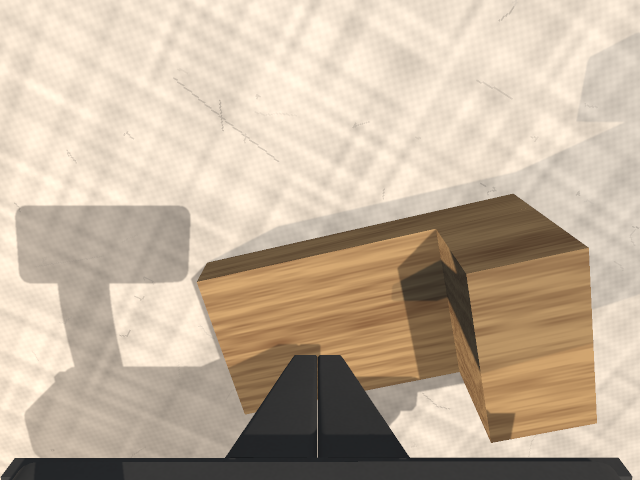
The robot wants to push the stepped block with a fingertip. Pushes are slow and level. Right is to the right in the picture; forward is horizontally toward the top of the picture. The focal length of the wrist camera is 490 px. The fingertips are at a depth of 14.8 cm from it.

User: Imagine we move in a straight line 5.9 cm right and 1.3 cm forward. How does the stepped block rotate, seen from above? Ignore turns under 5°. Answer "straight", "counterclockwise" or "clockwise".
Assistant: straight

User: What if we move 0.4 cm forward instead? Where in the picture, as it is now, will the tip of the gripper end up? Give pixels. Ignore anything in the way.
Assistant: (317, 350)
